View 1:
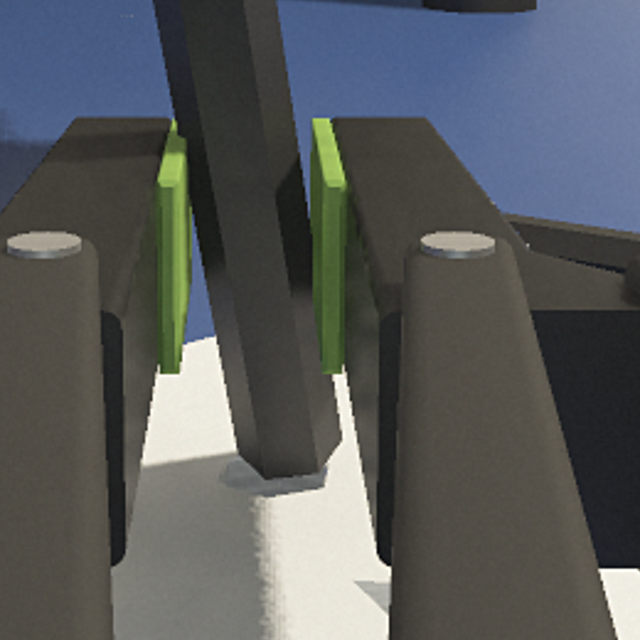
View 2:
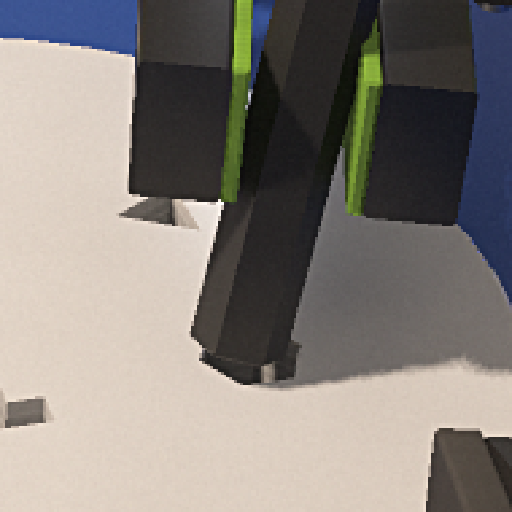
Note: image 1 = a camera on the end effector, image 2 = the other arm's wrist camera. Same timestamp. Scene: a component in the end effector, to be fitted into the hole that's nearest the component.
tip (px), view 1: [290, 449]
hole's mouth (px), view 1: [273, 473]
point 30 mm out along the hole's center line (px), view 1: [274, 184]
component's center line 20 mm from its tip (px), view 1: [263, 286]
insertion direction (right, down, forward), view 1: [0.00, 0.98, 0.18]
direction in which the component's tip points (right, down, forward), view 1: [0.14, 0.88, 0.45]
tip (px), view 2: [236, 349]
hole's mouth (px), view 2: [251, 352]
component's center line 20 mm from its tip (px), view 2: [280, 180]
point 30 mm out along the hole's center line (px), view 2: [279, 122]
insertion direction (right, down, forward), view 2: [-0.06, 0.88, 0.46]
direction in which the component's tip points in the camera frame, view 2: [-0.22, 0.95, 0.19]
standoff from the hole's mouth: 2 mm
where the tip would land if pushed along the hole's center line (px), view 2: [235, 361]
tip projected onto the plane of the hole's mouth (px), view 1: [290, 465]
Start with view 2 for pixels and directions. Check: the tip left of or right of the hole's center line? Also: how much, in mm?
2 mm left
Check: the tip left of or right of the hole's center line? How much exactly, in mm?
2 mm left
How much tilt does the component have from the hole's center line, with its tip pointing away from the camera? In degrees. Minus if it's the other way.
-17
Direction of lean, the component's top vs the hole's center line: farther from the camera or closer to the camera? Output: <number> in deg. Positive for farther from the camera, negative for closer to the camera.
17
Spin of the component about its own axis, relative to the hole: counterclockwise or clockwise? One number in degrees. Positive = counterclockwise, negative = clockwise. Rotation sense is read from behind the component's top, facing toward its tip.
-23
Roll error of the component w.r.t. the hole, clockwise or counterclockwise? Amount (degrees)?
23° clockwise
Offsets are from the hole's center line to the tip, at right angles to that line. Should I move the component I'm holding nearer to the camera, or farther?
I should move it farther.
